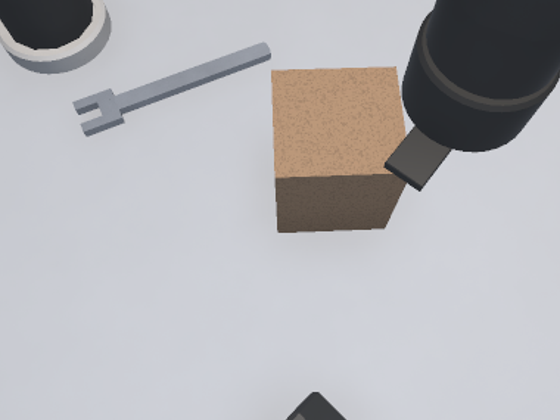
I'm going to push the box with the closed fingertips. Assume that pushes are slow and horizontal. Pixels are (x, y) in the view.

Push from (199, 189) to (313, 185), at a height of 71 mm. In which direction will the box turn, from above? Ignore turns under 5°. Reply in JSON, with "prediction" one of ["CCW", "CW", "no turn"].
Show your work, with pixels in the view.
In the view, it goes mostly right.
The center of mass is at (332, 156). Projected to the push's height, it's at (335, 140).
The push's line passes below the center of mass.
Pushing right, below the center of mass, turns it counterclockwise.
Answer: {"prediction": "CCW"}
